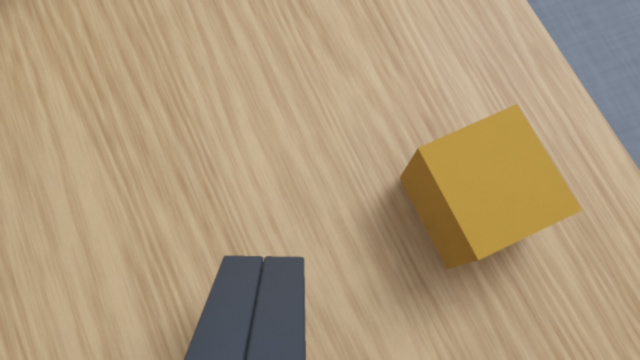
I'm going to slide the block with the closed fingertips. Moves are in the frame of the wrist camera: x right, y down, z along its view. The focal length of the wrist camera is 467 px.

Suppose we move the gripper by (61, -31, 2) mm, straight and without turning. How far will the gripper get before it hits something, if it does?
About 34 mm

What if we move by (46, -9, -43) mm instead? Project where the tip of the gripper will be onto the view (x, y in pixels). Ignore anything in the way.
(570, 306)
